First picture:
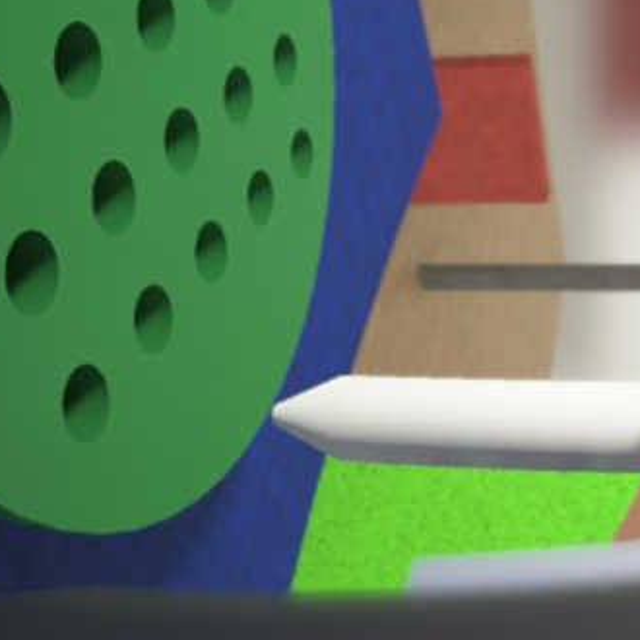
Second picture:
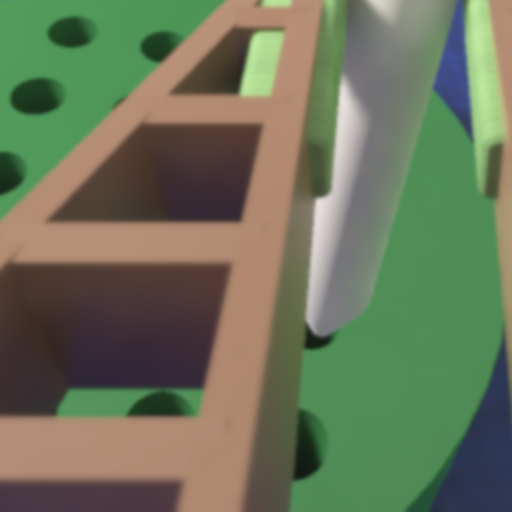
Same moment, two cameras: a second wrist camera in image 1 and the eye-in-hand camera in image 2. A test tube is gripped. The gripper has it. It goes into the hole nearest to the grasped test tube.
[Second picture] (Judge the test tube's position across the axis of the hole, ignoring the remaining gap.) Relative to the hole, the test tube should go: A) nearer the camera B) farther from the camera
A
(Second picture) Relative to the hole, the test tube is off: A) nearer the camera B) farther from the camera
B
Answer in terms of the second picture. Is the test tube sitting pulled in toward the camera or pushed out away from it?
Pushed out away from the camera, 0.8 mm.
